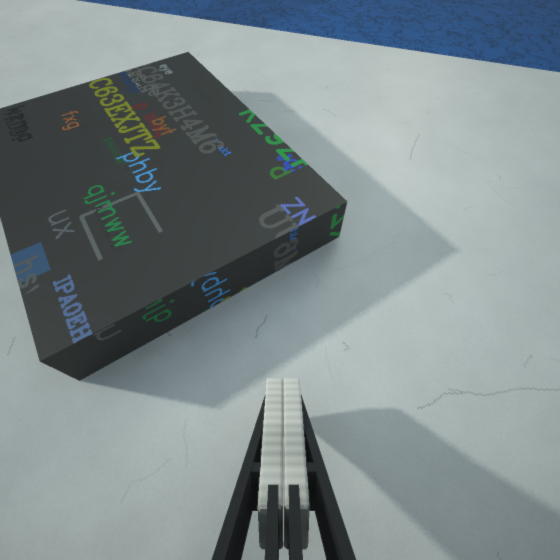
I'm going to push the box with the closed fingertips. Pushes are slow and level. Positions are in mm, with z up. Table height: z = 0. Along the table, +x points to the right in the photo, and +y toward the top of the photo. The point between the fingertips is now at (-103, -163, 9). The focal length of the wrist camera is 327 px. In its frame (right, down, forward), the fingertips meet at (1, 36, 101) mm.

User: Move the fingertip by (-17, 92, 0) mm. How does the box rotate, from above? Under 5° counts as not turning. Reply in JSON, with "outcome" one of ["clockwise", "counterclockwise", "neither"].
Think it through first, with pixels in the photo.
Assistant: The push goes from (283, 394) to (245, 185).
In the photo, it goes mostly up.
The center of mass is at (147, 174).
The push's line passes right of the center of mass.
Pushing up, right of the center of mass, turns it counterclockwise.
Answer: {"outcome": "counterclockwise"}
